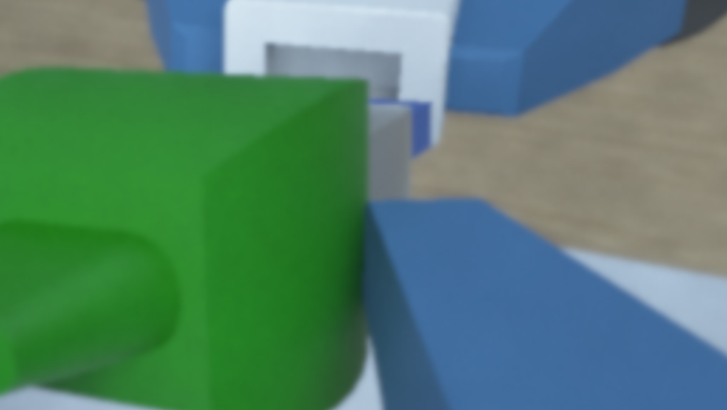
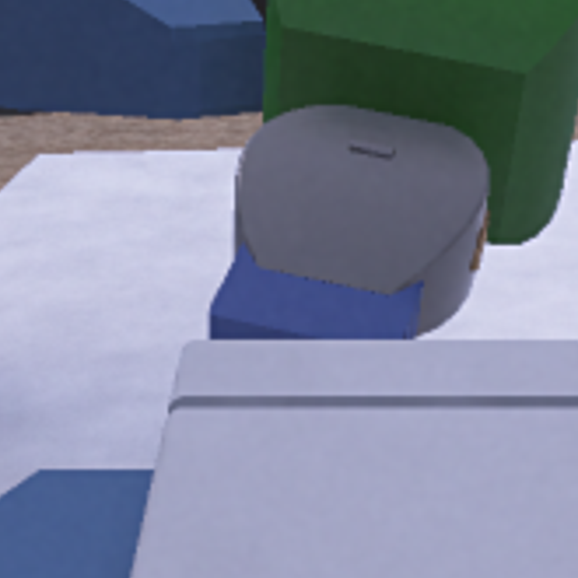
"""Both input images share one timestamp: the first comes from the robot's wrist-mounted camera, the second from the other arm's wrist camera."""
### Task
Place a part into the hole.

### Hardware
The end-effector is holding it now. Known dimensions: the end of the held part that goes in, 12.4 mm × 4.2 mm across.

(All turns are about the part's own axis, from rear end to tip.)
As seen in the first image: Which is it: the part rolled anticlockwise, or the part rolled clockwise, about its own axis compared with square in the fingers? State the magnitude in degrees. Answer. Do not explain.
Anticlockwise, 1°

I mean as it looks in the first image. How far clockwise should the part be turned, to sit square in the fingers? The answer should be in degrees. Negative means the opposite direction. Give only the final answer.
1

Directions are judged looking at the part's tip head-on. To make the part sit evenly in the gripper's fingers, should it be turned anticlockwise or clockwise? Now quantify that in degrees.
Anticlockwise, 1°
